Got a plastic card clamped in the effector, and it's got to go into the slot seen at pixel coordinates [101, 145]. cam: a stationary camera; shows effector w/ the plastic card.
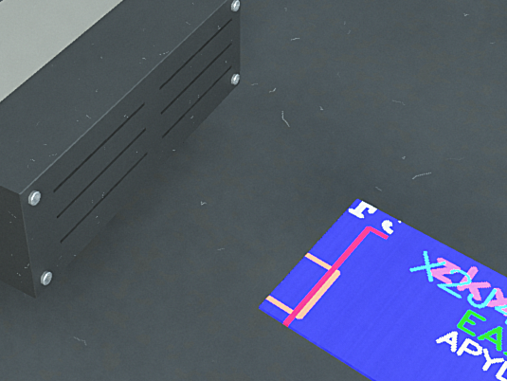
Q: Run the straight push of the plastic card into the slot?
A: No. Swing the plastic card's back end 8° up in the image, pivoting on its tip. Move the plastic card 6.3 mm up in the image and 5.7 mm away from the camera. Then guide it straight in.
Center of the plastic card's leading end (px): (310, 250)
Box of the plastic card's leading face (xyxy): [261, 201, 354, 305]
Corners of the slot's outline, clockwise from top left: (55, 188), (142, 103), (142, 106), (55, 191)
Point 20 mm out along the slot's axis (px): (151, 165)
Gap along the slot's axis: 79.4 mm
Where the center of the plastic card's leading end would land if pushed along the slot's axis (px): (86, 159)
